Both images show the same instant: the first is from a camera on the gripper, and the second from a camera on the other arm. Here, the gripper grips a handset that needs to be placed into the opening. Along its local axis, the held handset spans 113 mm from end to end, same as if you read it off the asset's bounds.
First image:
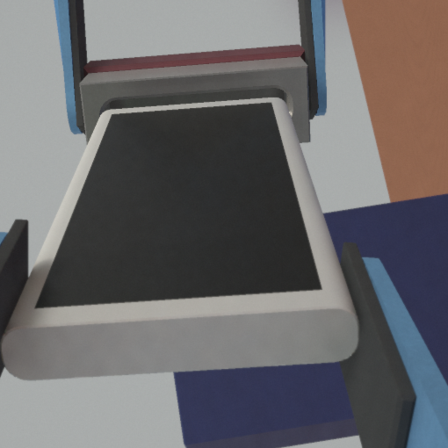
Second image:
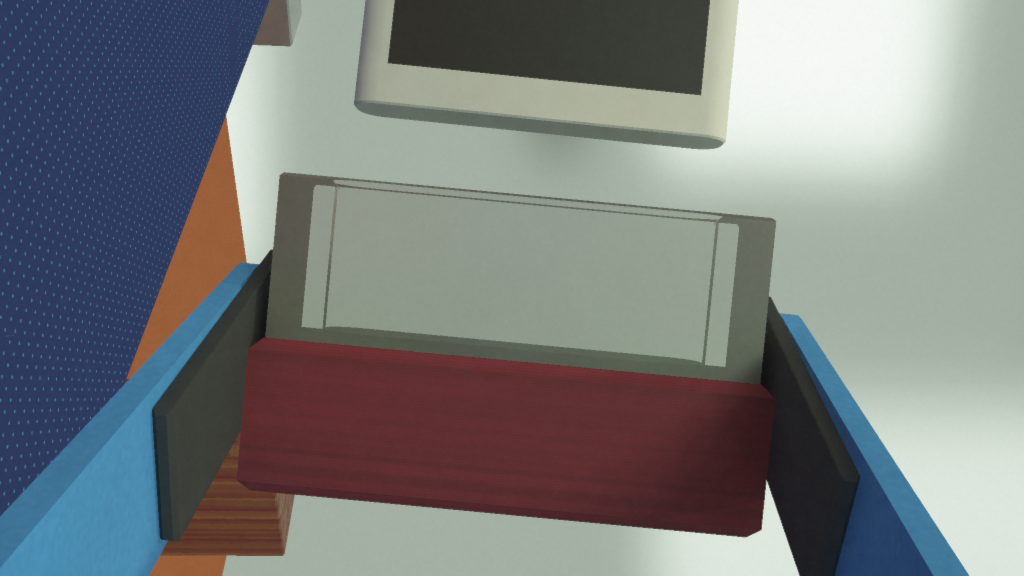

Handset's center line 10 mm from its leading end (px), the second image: (547, 48)
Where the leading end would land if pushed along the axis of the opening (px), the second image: (532, 200)
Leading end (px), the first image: (193, 119)
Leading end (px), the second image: (539, 126)
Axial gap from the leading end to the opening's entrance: 9 mm
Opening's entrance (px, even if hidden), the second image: (527, 200)
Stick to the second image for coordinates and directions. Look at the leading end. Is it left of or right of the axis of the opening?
Right
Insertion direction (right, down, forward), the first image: [0.01, -0.33, 0.94]
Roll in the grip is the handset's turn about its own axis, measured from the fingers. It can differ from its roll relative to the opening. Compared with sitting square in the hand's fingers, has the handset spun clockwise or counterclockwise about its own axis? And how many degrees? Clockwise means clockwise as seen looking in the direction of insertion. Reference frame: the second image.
Counterclockwise, 9 deg
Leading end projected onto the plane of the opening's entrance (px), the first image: (193, 112)
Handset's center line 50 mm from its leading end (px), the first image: (188, 186)
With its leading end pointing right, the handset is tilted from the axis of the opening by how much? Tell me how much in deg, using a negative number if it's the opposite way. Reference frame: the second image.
0
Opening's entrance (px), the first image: (196, 113)
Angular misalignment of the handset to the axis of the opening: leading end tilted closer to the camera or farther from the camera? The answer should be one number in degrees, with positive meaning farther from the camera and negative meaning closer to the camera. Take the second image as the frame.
-4
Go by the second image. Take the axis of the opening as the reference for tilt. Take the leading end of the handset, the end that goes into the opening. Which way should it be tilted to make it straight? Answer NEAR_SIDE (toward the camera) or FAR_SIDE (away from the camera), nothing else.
FAR_SIDE
